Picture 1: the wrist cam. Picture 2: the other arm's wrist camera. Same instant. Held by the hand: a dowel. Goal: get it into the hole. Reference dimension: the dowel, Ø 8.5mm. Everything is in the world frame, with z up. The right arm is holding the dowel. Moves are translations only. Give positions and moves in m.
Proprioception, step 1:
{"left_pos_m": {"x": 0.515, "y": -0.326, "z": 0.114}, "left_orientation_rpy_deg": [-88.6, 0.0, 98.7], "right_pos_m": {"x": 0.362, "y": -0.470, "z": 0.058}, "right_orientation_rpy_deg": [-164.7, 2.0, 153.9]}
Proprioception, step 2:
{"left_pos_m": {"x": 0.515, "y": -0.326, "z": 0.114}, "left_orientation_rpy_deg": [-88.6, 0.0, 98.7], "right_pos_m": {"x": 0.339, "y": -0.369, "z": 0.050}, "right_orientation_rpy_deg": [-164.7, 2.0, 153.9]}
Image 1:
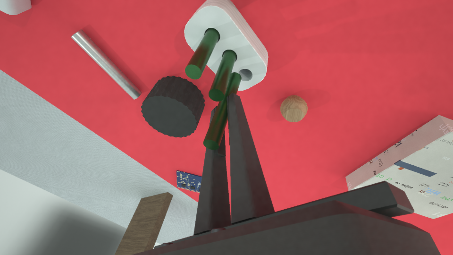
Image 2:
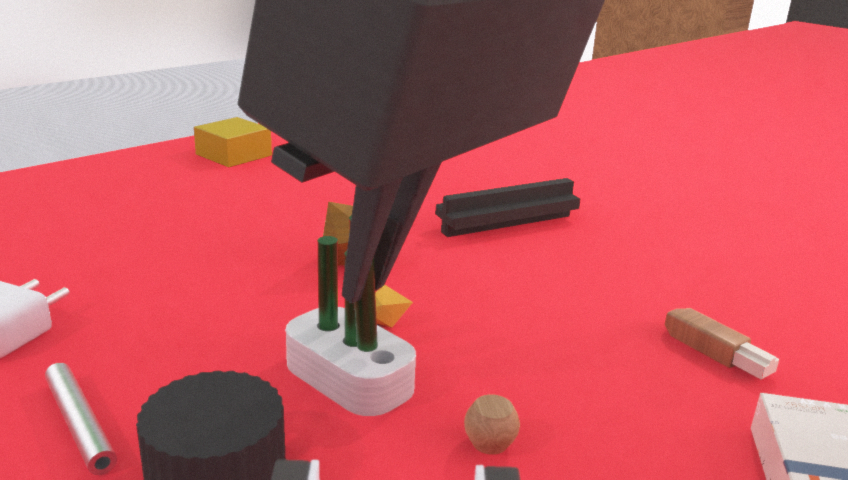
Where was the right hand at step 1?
{"x": 0.362, "y": -0.470, "z": 0.058}
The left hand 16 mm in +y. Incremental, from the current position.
{"x": 0.000, "y": 0.016, "z": 0.000}
